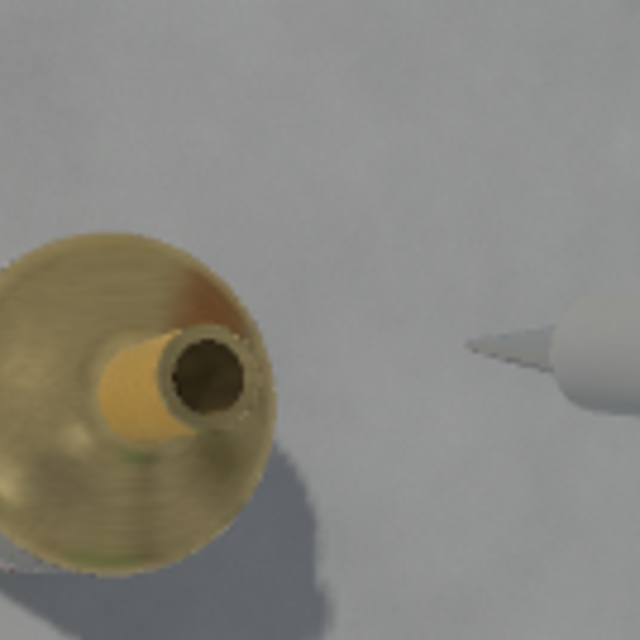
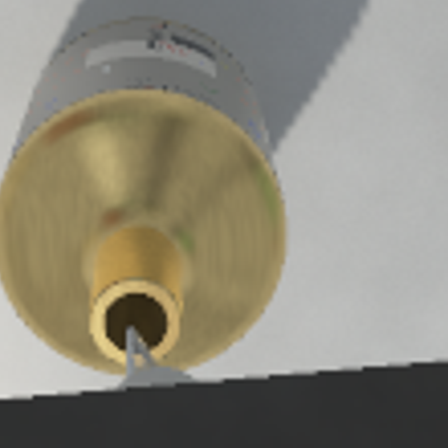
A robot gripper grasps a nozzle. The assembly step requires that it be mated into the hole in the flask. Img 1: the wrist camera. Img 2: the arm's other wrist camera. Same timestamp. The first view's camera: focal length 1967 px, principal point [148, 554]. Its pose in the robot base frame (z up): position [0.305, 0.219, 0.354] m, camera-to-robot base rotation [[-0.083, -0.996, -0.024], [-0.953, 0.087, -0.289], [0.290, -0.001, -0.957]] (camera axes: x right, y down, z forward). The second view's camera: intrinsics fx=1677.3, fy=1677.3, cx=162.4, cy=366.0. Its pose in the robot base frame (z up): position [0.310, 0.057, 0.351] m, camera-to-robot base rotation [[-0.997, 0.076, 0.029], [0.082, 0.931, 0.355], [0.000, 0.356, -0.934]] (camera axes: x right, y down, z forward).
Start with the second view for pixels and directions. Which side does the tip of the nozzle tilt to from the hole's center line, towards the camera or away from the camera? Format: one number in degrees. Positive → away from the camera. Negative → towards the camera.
+1

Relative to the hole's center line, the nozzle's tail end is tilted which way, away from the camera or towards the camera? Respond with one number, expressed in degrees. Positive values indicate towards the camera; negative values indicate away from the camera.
+1

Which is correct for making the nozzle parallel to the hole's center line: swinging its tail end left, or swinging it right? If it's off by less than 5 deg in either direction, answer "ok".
left

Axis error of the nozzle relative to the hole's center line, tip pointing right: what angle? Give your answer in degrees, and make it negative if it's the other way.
-7

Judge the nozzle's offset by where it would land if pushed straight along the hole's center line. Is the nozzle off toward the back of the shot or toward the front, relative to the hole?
Toward the front
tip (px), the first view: [471, 345]
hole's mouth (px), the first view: [209, 377]
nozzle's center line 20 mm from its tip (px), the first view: [565, 350]
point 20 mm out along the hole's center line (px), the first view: [263, 362]
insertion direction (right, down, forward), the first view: [-0.29, 0.00, 0.96]
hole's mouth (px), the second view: [135, 323]
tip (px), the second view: [130, 333]
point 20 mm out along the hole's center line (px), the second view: [133, 372]
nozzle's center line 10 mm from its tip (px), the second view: [140, 361]
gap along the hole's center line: 44.6 mm
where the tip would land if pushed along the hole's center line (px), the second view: [136, 228]
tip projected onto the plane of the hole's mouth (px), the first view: [315, 381]
